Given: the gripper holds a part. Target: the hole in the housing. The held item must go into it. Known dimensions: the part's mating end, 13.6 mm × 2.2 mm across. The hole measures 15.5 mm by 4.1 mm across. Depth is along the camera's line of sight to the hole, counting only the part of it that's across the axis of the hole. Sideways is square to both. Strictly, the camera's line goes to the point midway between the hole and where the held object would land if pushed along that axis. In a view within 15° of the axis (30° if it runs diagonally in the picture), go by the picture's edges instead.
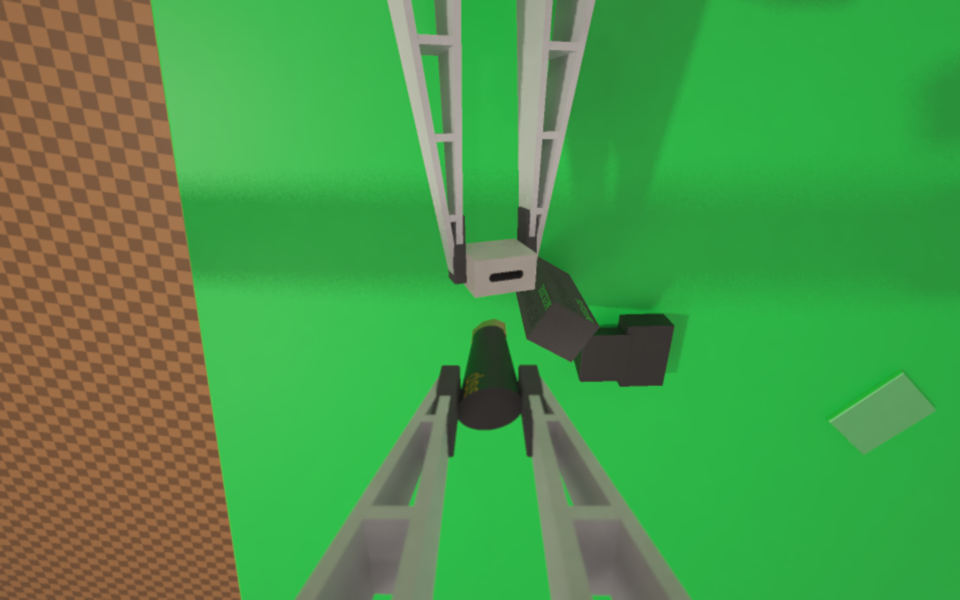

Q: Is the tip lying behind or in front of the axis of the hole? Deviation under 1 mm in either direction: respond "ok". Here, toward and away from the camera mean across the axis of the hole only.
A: behind
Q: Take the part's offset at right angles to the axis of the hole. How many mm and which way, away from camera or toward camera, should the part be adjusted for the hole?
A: 6.8 mm toward the camera.
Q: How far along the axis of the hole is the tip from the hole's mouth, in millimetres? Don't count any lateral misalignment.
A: 5.6 mm
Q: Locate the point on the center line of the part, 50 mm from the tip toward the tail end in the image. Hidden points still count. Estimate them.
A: [489, 381]
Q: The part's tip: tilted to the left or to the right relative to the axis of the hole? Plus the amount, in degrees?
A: right, 11.2 deg
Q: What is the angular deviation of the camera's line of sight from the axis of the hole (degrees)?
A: 31.6 deg
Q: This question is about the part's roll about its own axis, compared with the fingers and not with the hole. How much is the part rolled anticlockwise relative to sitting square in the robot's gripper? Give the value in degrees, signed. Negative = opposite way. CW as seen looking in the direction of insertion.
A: +14.5
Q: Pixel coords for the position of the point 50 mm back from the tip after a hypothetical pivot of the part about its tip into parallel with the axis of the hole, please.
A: [544, 392]
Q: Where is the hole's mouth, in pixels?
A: [506, 276]
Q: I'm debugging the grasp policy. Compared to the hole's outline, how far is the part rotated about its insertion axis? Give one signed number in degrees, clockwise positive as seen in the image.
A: -14.5°
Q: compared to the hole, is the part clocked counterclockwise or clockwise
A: counterclockwise
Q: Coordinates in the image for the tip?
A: [488, 320]
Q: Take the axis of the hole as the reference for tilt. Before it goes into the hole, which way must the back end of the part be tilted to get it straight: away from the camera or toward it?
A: The back end must be tilted 18.4° away from the camera.
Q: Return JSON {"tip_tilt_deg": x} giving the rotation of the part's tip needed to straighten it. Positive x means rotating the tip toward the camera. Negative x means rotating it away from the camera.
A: {"tip_tilt_deg": 18.4}
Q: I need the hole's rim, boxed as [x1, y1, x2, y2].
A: [489, 269, 523, 282]
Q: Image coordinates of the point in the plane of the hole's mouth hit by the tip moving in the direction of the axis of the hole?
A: [484, 315]
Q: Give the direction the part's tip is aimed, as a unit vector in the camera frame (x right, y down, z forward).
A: [0.02, -0.33, 0.95]
